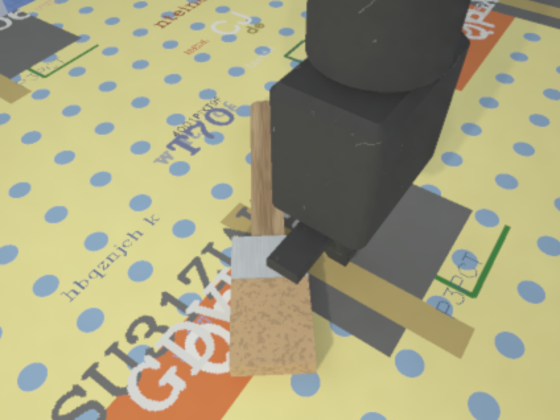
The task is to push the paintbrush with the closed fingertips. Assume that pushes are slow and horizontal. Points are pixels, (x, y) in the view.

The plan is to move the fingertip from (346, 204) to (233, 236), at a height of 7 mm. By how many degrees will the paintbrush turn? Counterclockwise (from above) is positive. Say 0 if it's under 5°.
20
